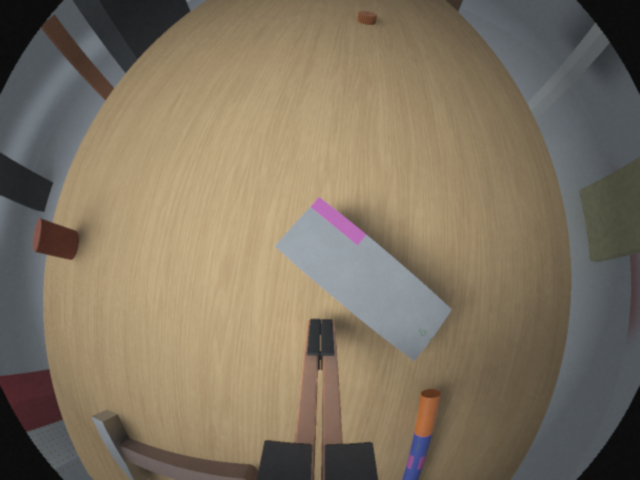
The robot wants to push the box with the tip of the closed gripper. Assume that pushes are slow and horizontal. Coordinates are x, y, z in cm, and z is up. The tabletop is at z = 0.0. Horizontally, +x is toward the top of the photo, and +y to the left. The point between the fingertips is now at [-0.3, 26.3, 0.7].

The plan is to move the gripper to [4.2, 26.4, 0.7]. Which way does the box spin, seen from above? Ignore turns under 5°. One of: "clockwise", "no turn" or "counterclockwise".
clockwise
